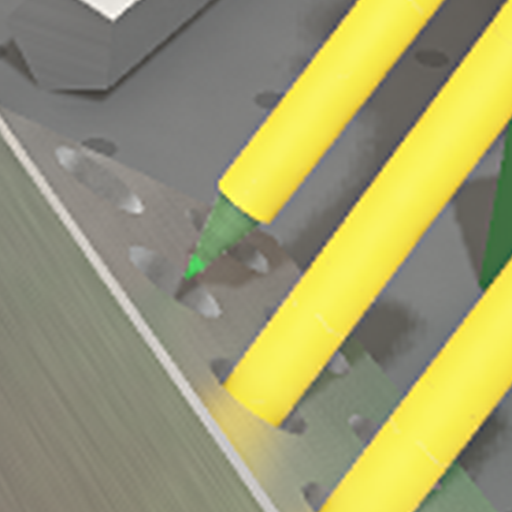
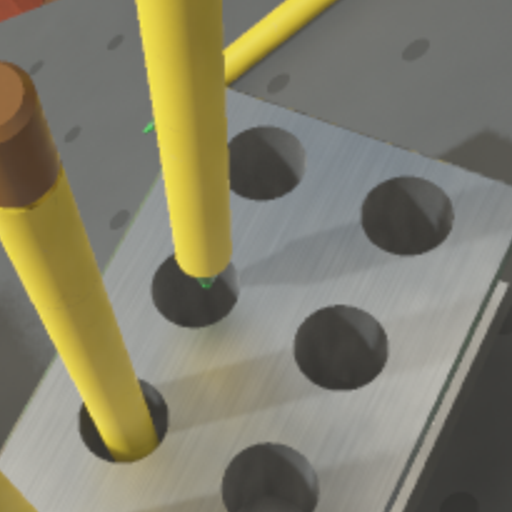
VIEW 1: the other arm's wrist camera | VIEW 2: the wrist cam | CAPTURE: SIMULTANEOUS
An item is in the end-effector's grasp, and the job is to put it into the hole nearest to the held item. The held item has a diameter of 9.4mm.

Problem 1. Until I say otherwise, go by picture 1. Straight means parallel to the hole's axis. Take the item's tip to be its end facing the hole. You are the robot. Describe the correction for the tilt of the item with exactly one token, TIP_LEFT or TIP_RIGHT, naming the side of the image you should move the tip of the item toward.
TIP_RIGHT

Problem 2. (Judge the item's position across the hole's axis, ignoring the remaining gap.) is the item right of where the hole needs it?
yes

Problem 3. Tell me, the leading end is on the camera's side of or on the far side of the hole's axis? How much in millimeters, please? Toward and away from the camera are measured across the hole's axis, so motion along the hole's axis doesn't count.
far side, 2 mm

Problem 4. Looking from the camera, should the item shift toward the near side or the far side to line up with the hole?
Near side

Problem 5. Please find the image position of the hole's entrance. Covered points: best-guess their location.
(174, 280)

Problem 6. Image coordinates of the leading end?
(186, 277)

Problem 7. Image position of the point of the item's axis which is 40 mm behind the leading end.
(356, 58)

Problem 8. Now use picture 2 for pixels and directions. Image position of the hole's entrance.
(195, 287)

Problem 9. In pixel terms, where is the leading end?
(207, 285)

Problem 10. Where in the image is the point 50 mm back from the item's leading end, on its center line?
(192, 135)

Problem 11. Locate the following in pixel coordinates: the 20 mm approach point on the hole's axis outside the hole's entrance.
(187, 235)

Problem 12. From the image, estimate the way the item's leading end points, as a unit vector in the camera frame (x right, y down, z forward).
[0.16, 0.31, 0.94]

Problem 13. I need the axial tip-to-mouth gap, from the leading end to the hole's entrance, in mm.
1 mm

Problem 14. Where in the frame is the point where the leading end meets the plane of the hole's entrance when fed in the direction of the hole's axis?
(207, 288)

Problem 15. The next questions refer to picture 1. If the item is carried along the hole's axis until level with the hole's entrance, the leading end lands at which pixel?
(182, 283)
